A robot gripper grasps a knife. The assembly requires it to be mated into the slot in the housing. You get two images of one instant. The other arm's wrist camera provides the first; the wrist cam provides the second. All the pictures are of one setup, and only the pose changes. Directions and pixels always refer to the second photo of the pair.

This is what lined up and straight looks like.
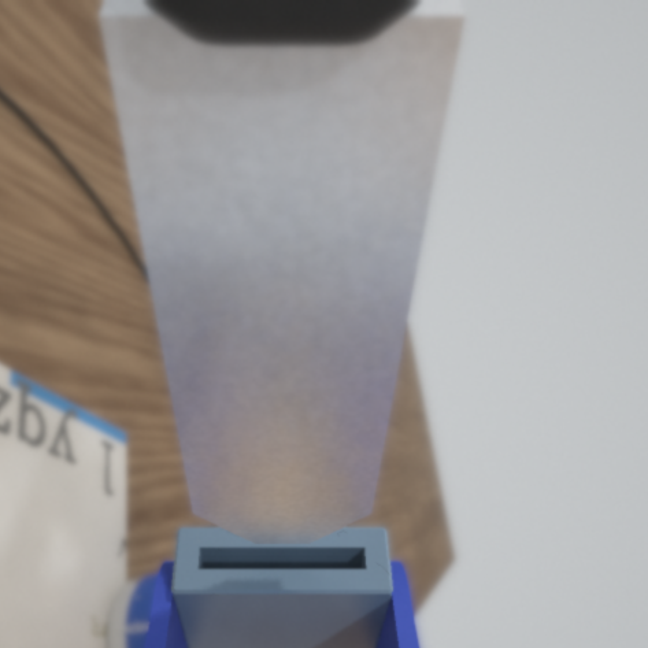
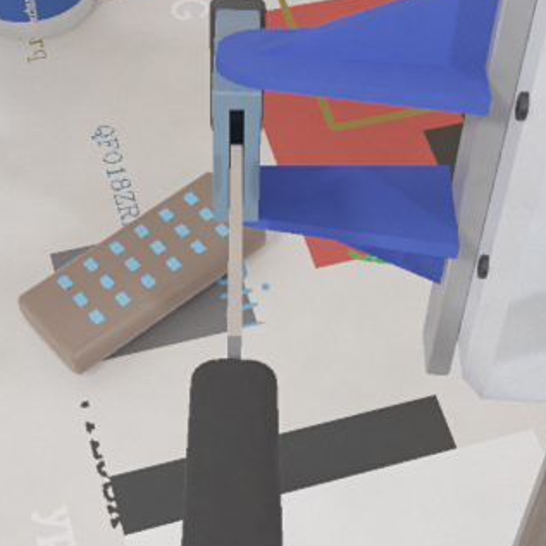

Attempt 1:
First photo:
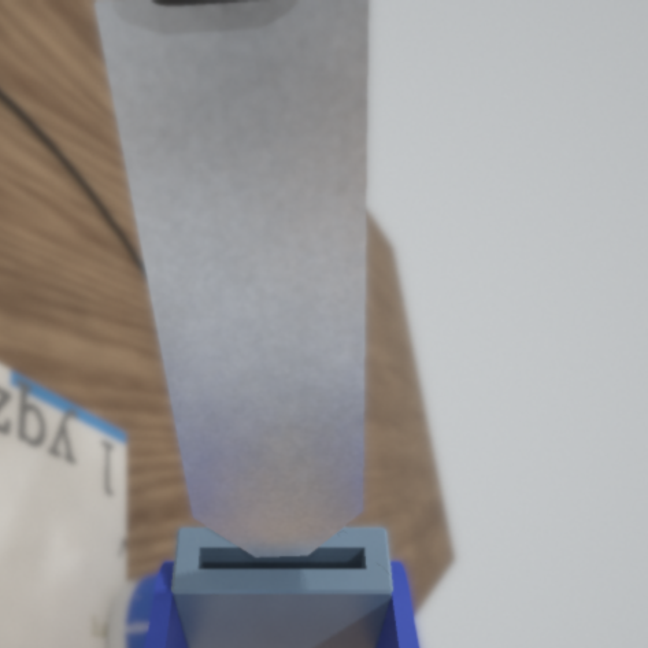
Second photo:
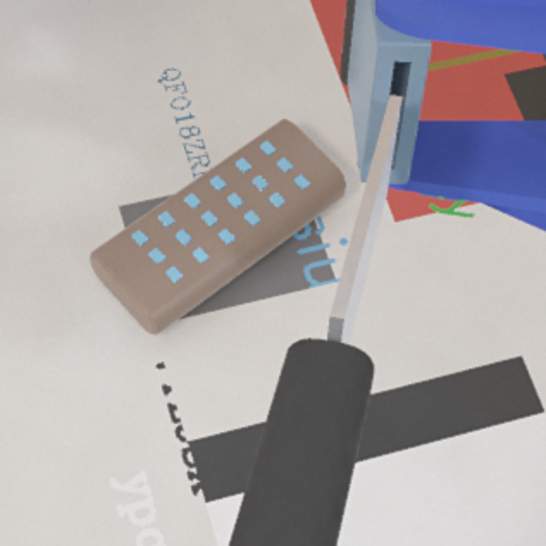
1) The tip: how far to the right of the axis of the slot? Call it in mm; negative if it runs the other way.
0

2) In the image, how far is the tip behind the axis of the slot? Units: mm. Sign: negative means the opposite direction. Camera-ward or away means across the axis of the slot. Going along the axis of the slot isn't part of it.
0
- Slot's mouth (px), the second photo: (394, 118)
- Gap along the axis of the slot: 1 mm

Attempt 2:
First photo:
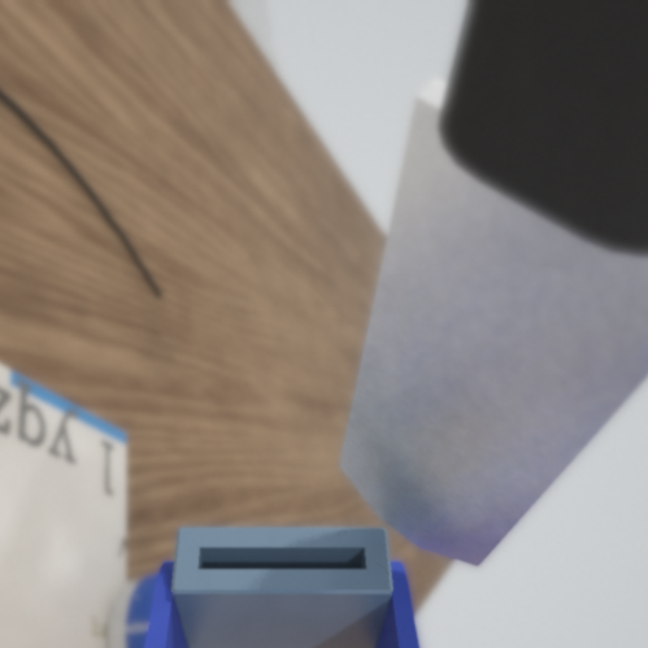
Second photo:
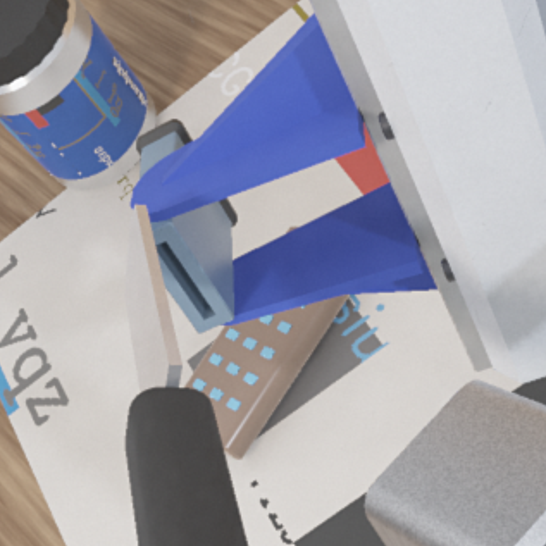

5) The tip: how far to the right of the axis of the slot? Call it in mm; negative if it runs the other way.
-12

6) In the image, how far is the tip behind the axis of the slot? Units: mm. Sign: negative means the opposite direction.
-11
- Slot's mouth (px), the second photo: (185, 282)
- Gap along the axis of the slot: 1 mm
